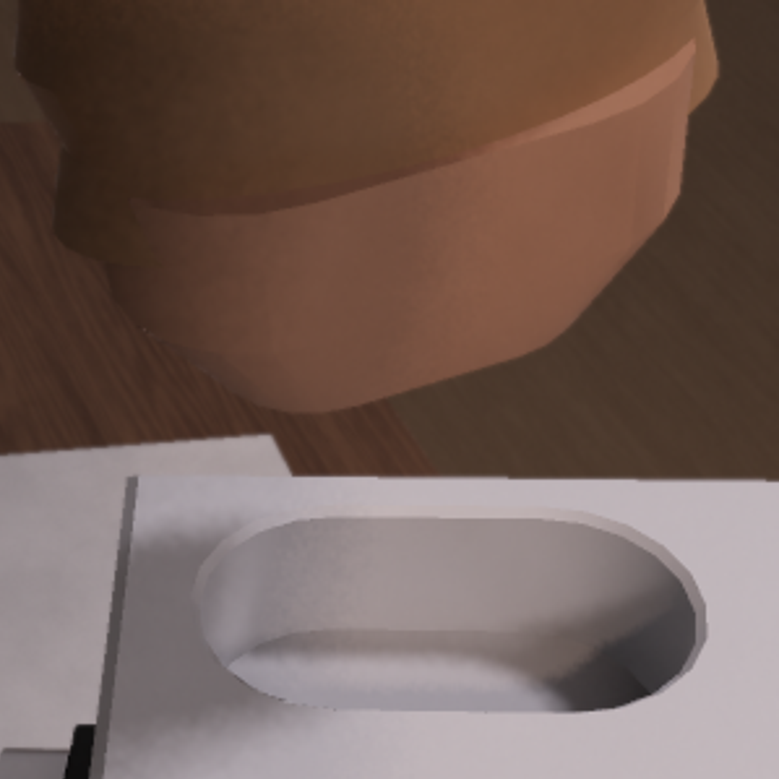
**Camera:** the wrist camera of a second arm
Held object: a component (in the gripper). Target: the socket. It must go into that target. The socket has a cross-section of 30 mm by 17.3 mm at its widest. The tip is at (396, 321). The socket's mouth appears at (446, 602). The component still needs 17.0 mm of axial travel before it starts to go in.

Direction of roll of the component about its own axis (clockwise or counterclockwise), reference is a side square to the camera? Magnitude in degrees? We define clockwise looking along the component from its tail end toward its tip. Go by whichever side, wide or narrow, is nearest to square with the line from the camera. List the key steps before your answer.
Across its tip, its midline runs from (221, 374) to (567, 270)
Square to the camera, that would run from (212, 336) to (585, 306)
So it's rolled about 20° counterclockwise
Answer: counterclockwise, 20°
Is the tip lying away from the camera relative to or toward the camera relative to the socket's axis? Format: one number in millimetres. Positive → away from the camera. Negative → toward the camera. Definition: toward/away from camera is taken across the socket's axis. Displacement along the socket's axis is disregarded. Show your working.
Tip at (396, 321), socket at (446, 602)
Gap along the axis ≈ 17.0 mm
Pushed straight in, it lands at (378, 562)
Its miss has a component of 34.3 px away from the camera
Scale that way ≈ 10.86 px/mm
Offset = 34.3 / 10.86 = 3.2 mm
Answer: +3.2
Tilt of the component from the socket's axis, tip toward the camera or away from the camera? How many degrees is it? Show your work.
If it were straight, the component would be seen about 58° from end-on
It's seen about 55° from end-on
Its tail end leans 58 - 55 = 3° toward the camera, so its tip points away from the camera
Answer: away, 3°
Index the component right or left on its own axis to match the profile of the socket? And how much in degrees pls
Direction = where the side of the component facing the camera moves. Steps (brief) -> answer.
Across its tip, its midline runs from (221, 374) to (567, 270)
Matched to the socket, that would run from (212, 337) to (585, 305)
So it's rolled about 20° right
Answer: left, 20°
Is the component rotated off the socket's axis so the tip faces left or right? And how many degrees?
right, 6°
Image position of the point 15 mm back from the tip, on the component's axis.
(383, 47)
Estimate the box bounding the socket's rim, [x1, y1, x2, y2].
[202, 510, 697, 706]
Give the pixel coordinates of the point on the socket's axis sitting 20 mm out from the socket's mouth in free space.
(481, 310)
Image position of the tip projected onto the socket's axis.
(475, 360)
